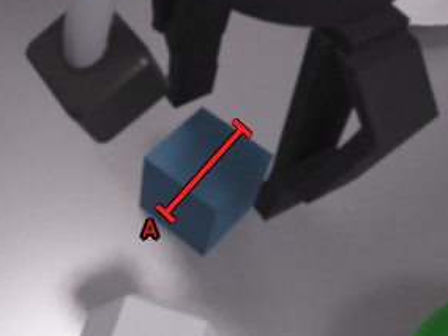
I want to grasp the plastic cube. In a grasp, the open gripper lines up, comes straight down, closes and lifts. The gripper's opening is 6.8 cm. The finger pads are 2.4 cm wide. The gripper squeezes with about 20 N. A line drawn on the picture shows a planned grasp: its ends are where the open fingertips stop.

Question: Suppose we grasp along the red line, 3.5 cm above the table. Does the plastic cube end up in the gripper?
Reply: Yes.
